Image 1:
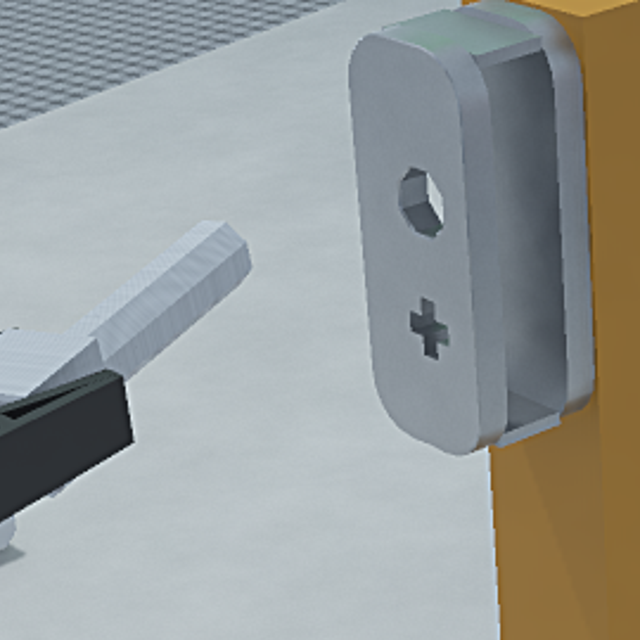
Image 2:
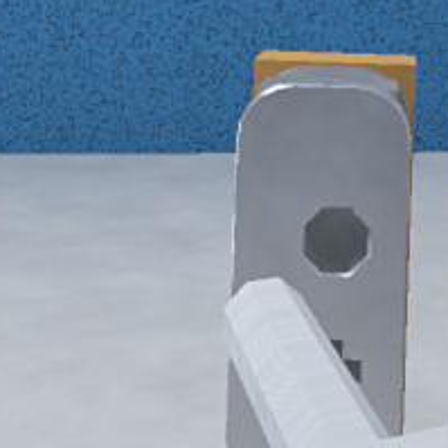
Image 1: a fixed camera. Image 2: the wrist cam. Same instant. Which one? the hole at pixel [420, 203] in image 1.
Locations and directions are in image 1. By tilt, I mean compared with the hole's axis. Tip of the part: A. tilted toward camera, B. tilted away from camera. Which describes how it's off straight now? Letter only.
B

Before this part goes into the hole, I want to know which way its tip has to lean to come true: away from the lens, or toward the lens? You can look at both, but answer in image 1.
Toward the lens

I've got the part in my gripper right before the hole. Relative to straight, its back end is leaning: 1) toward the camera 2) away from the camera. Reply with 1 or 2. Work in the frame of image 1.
1

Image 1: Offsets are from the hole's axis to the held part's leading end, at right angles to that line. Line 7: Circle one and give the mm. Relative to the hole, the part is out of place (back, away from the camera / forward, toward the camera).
Back, away from the camera, 10 mm

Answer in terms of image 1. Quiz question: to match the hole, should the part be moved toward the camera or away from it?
Toward it

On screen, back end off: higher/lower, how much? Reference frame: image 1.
Lower, 15°

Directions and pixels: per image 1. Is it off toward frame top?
Yes
